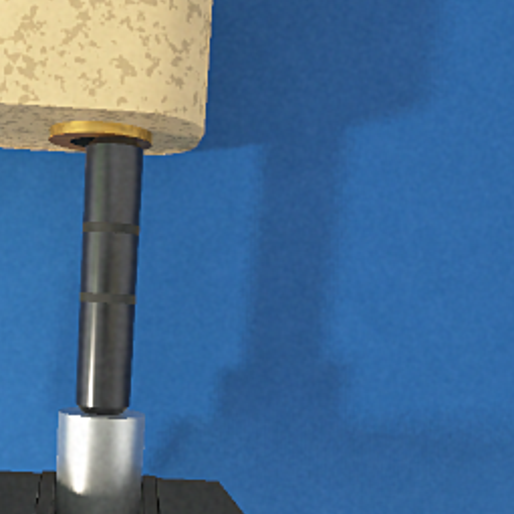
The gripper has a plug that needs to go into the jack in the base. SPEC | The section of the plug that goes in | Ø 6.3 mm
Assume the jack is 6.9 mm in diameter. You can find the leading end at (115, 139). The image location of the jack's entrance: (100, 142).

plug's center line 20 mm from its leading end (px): (106, 325)

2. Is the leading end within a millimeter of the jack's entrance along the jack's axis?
yes
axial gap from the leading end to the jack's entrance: 0.2 mm
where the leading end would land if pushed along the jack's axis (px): (115, 138)
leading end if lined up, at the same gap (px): (100, 144)
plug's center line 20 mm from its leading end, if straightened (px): (107, 325)

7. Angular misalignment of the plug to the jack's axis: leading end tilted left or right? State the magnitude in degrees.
0°

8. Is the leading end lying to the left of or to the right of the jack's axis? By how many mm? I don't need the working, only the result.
1.6 mm right

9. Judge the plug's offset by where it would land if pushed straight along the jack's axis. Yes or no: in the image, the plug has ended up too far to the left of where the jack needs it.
No

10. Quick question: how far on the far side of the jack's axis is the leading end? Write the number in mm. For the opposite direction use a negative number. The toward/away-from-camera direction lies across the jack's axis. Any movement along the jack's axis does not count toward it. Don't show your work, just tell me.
-3.1

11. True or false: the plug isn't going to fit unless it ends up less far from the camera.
False

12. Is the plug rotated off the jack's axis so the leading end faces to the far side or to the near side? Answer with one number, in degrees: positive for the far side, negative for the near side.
0
